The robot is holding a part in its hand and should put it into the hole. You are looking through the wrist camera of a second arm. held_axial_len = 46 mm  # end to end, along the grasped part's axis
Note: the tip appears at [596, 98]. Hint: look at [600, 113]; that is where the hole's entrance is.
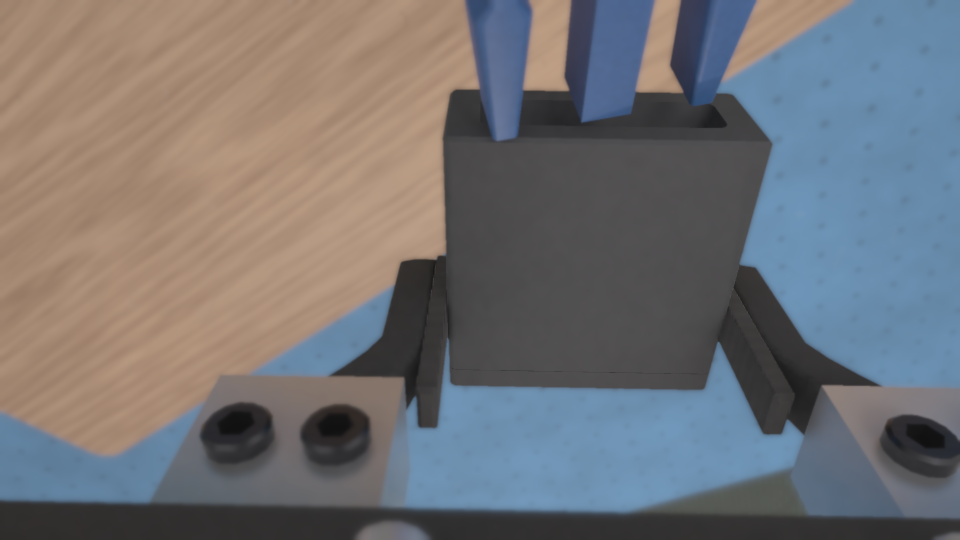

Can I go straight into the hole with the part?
No. Tilt the part's tail end 24° to the far side, pivoting on its tip. Turn it 12° clockwise, as seen from its tail end. Move the part 1 mm right and 3 mm to the far side. Then push it straight in.
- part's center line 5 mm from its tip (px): [601, 59]
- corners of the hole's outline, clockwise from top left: [480, 99], [712, 102], [730, 128], [478, 124]
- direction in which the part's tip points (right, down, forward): [0.03, 0.52, 0.85]
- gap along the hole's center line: 3 mm
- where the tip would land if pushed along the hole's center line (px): [593, 123]
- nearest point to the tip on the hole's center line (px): [602, 89]
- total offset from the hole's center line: 3 mm
